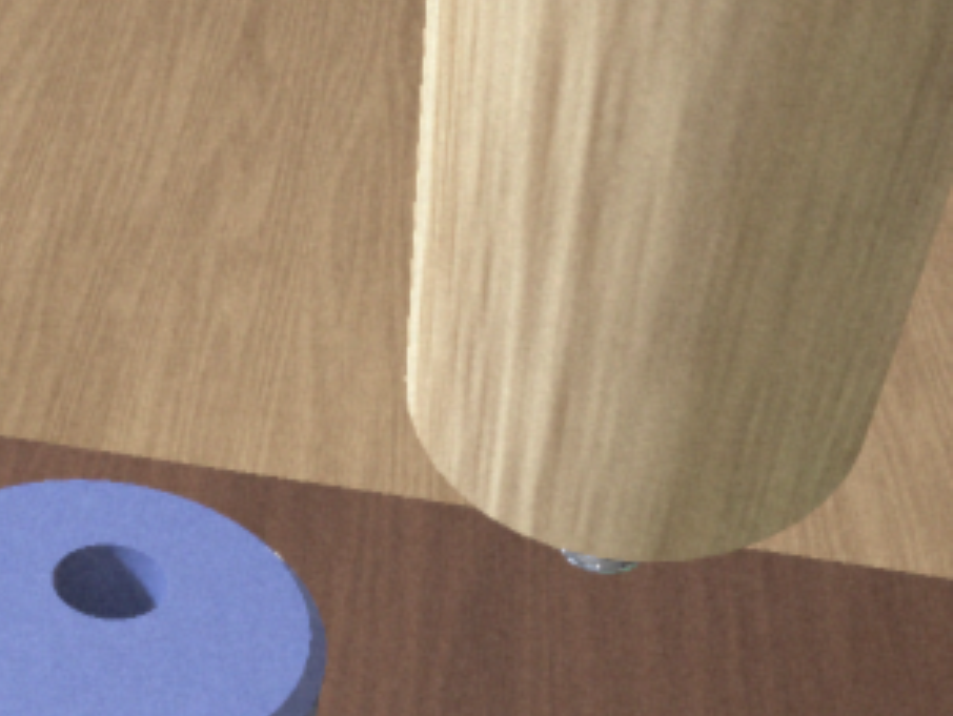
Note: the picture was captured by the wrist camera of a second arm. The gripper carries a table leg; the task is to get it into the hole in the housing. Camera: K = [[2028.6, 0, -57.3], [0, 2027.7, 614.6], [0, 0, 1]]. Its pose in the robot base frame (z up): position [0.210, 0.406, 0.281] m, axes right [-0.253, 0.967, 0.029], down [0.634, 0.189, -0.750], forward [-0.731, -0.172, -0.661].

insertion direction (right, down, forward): [-0.02, 0.75, 0.66]

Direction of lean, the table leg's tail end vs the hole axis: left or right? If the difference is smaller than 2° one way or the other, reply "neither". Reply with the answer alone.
left

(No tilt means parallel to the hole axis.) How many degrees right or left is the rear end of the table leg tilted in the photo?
6° left.

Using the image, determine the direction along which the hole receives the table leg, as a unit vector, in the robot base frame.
[0.00, 0.01, -1.00]

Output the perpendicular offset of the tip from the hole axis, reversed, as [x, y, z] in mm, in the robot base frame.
[10.3, -29.4, -0.2]
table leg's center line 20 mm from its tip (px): (644, 321)
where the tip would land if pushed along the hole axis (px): (595, 564)

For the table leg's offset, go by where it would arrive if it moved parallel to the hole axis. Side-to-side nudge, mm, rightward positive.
-29.2 mm

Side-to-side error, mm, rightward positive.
29.2 mm
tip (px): (603, 538)

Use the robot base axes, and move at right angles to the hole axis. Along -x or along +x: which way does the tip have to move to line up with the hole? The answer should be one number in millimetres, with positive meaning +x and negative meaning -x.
10.3

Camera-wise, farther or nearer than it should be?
Farther

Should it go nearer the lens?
Yes
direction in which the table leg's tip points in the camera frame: [0.15, 0.56, 0.81]
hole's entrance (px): (109, 581)
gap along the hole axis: 2.1 mm

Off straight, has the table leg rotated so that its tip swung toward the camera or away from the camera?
Away from the camera

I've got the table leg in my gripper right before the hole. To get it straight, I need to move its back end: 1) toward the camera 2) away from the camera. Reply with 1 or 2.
2
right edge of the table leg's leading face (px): (651, 544)
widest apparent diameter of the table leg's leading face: 96 px
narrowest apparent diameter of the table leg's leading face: 73 px

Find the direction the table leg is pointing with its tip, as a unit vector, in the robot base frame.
[-0.27, 0.11, -0.96]
